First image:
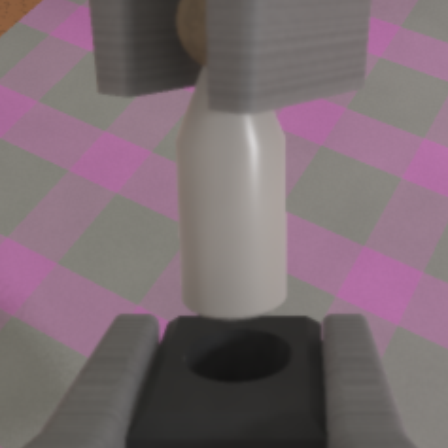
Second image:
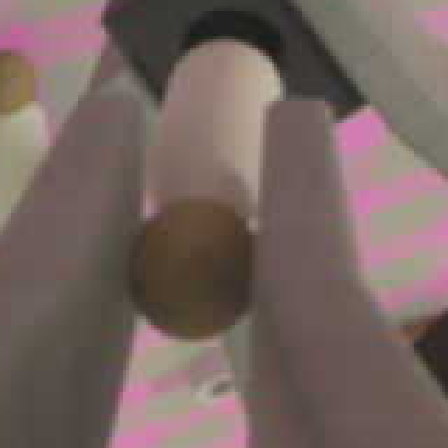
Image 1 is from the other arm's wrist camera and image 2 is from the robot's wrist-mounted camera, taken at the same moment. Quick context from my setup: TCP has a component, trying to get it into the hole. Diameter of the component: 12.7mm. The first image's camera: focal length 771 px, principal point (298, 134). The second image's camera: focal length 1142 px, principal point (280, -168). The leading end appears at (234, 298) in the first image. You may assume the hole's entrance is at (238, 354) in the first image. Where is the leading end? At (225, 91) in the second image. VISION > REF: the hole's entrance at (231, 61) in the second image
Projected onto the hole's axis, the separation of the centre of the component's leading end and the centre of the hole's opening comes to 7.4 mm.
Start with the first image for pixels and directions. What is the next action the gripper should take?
It's lined up and straight, so guide it straight in.
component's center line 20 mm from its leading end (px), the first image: (230, 138)
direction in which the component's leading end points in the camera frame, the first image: [0.01, 0.98, 0.21]
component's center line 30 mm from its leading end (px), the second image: (198, 244)
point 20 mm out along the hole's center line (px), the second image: (218, 143)
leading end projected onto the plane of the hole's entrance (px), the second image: (230, 63)
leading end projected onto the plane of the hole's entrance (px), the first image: (235, 354)
